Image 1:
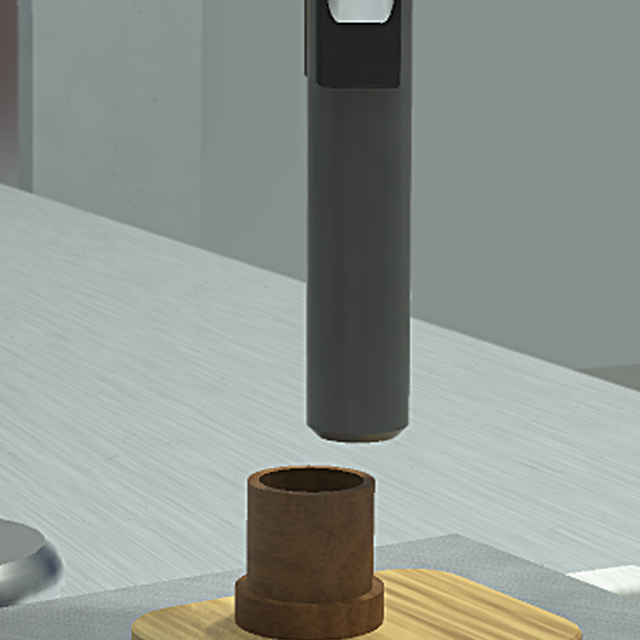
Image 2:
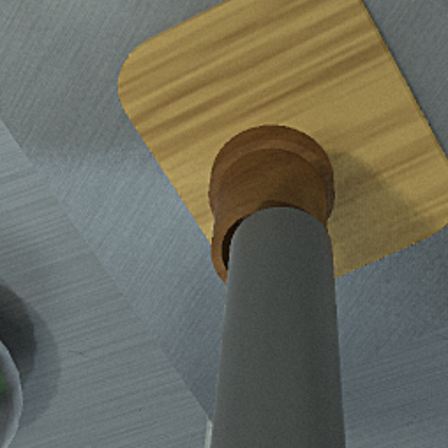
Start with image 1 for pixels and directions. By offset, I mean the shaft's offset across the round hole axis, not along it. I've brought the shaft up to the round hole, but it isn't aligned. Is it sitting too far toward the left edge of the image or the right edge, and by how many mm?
The right edge, 8 mm
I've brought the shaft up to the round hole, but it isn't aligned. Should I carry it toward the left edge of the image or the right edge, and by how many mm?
The left edge, 8 mm
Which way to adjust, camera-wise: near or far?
Far.
